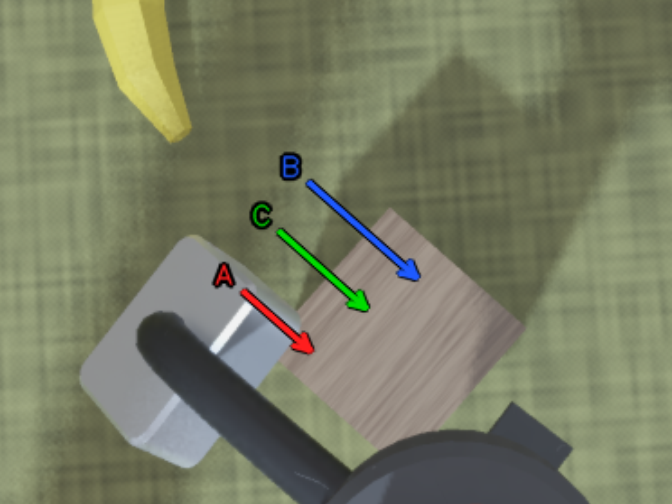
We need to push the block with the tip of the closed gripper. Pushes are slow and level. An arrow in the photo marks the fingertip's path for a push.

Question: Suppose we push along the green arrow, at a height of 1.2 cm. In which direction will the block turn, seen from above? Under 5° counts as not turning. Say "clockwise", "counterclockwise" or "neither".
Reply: neither
